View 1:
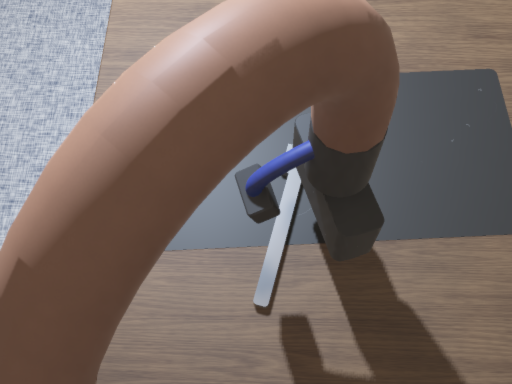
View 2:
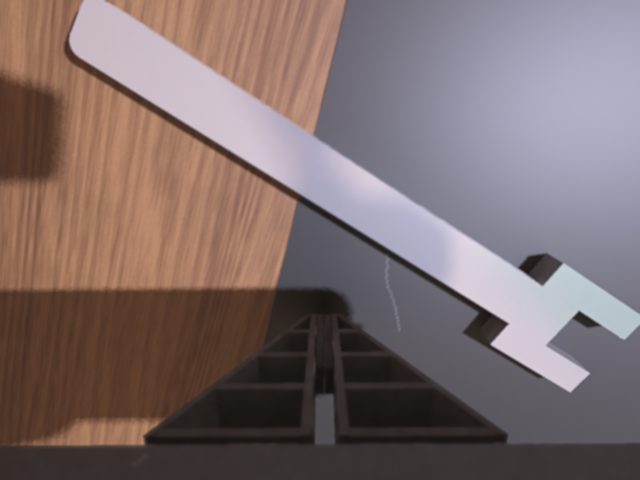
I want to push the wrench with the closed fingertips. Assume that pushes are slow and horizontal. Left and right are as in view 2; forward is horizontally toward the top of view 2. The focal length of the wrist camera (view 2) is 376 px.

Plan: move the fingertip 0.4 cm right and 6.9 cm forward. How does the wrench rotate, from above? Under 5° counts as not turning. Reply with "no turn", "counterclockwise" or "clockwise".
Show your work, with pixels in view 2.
The push goes from (323, 326) to (339, 99).
In view 2, it goes mostly up.
The center of mass is at (398, 222).
The push's line passes left of the center of mass.
Pushing up, left of the center of mass, turns it clockwise.
Answer: clockwise

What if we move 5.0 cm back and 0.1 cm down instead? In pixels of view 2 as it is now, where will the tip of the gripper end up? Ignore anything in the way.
(323, 443)

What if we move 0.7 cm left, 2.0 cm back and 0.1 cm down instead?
(302, 376)

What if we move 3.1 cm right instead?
(420, 326)
